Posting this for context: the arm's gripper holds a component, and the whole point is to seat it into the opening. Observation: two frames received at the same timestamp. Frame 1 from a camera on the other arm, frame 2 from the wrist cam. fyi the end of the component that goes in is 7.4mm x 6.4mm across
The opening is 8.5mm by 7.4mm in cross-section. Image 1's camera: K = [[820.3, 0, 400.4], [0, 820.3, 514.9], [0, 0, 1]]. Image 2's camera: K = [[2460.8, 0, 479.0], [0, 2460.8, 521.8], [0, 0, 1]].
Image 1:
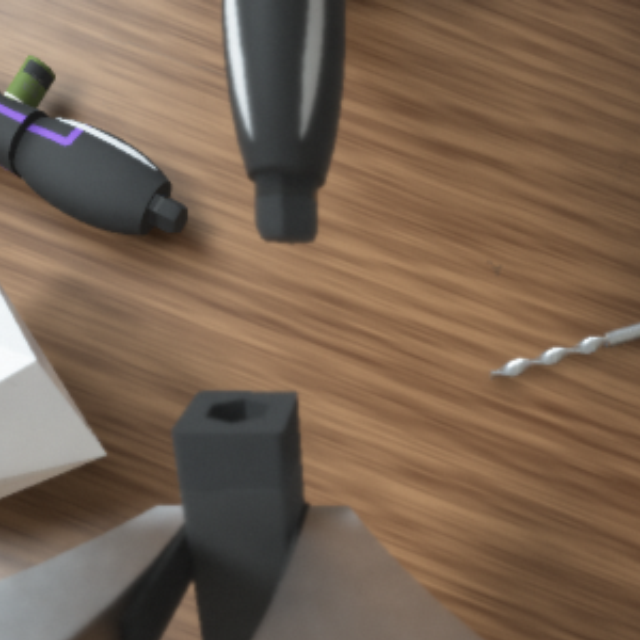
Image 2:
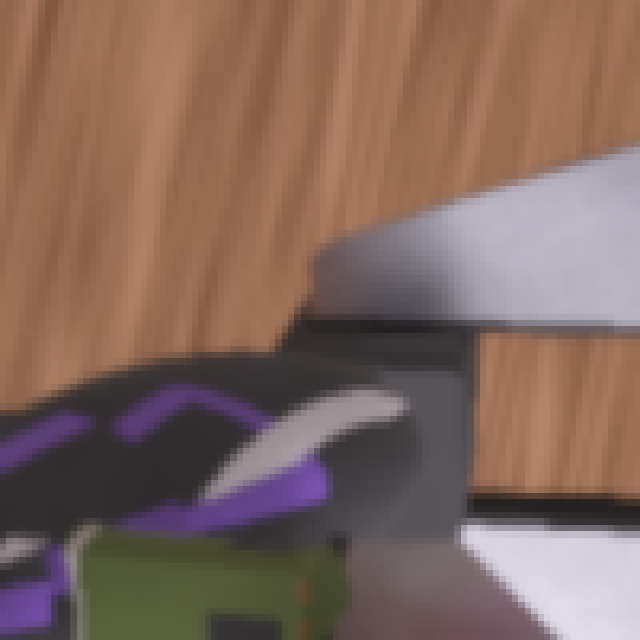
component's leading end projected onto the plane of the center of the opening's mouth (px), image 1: (299, 415)
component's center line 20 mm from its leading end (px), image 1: (285, 44)
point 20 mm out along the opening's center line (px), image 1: (220, 245)
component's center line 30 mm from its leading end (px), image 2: (123, 516)

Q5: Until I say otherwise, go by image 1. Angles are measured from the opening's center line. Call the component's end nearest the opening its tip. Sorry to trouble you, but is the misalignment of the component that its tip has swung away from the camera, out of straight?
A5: No
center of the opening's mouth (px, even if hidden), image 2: (357, 463)
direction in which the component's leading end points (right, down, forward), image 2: [0.33, -0.21, 0.92]
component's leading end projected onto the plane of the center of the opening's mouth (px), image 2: (378, 352)
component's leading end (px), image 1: (287, 240)
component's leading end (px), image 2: (353, 412)

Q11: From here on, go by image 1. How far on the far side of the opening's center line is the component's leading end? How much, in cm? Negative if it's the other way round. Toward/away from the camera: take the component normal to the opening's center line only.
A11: -0.30

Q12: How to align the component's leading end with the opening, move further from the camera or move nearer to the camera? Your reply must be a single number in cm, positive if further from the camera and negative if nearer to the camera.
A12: 0.30

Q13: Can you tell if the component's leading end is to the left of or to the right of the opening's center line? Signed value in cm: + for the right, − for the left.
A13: 0.75

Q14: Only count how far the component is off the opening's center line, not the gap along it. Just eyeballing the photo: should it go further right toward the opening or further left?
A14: It should go further left.
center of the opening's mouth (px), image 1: (237, 410)
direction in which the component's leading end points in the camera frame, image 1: [-0.02, 0.98, 0.19]
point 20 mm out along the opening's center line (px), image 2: (330, 534)
